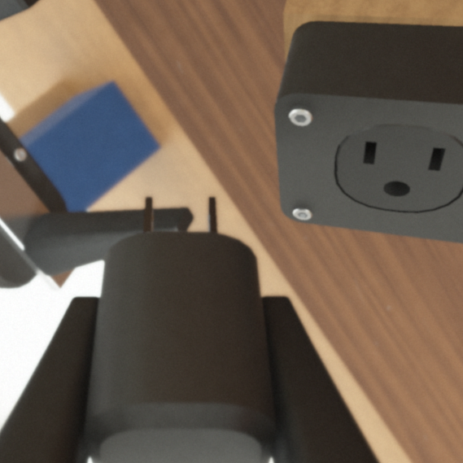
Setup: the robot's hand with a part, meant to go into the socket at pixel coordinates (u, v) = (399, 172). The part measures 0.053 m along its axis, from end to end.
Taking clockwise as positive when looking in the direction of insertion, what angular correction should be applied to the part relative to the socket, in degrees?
-8.5°
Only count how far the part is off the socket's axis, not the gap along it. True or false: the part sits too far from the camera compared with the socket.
True
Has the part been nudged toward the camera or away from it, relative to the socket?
Away from it
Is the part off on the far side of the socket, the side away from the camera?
Yes
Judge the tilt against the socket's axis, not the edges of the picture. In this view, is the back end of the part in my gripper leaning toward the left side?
No
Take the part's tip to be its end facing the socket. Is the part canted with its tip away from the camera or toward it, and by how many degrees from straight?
Tip away from the camera, 12.2°
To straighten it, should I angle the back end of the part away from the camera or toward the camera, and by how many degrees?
Away from the camera, 12.2 degrees
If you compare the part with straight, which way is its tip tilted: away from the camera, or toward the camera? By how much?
Away from the camera, 12.2 degrees
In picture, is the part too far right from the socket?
No
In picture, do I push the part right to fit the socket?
Yes
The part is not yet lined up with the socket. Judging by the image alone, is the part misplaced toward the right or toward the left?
Toward the left
